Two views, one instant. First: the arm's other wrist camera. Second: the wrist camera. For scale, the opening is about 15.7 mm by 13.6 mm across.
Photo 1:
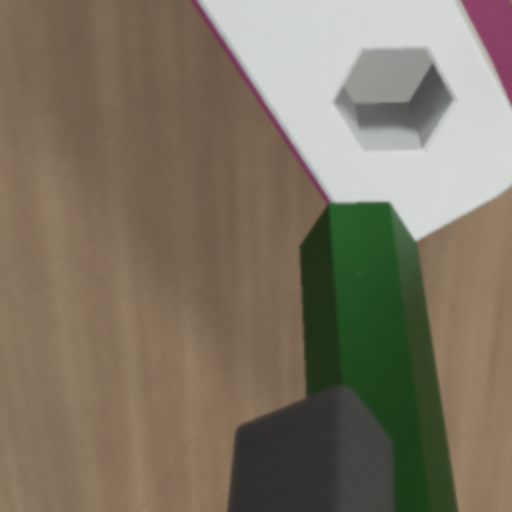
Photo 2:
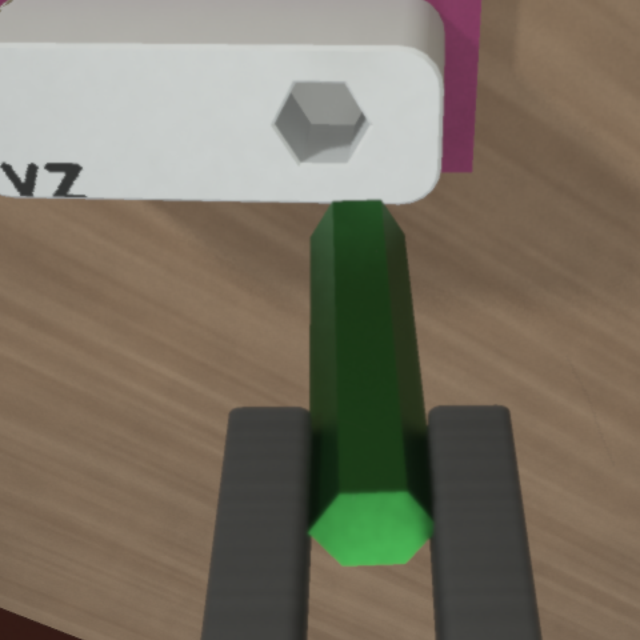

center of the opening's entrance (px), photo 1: x=394, y=103
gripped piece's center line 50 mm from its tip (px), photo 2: x=370, y=471
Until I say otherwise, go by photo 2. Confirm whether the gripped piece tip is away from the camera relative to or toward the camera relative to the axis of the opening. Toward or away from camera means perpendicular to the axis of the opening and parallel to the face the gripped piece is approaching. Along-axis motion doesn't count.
away
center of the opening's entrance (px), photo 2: x=321, y=125
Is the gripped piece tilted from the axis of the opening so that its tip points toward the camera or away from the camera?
toward
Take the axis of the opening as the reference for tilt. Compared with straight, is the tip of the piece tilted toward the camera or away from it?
The tip is tilted 3° toward the camera.
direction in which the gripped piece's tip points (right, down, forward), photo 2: [-0.04, -0.70, 0.72]
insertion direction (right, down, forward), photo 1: [-0.09, -0.64, 0.76]
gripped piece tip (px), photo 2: x=357, y=235
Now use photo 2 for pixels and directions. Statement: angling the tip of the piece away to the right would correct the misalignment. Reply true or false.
true
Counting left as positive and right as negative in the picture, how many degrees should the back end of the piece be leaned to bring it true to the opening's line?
7°
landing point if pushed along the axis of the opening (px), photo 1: x=348, y=185
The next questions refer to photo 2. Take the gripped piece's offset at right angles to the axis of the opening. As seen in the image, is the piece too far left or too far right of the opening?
Too far right
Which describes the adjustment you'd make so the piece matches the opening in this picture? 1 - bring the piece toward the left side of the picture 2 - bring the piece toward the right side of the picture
1
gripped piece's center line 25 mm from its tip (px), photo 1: x=372, y=381
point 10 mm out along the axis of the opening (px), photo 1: x=402, y=135
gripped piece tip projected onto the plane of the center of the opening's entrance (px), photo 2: x=364, y=187
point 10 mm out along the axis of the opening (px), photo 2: x=315, y=151
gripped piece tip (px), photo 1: x=358, y=245
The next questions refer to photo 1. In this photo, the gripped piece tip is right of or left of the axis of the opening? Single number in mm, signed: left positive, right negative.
+8
